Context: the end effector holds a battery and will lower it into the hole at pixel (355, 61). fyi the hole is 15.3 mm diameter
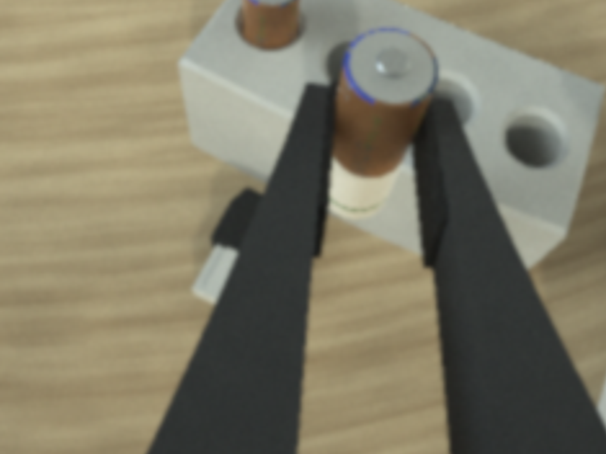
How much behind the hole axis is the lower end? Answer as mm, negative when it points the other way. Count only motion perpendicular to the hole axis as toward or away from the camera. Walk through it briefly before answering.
Lower end at (353, 188), hole at (355, 61)
Gap along the axis ≈ 11.7 mm
Pushed straight in, it lands at (348, 207)
Its miss has a component of 143.3 px toward the viewer
Scale that way ≈ 3.66 px/mm
Offset = 143.3 / 3.66 = 39.2 mm
Answer: -39.2
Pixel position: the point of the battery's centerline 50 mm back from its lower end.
(392, 65)
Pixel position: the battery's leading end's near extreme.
(346, 218)
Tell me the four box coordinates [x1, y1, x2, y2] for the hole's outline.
[326, 37, 385, 87]
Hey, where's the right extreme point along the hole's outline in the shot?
(385, 68)
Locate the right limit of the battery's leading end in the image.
(387, 195)
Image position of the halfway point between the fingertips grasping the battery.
(374, 111)
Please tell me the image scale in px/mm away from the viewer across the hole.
3.3
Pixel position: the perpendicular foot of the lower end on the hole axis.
(361, 35)
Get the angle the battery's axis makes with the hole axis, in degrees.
1°
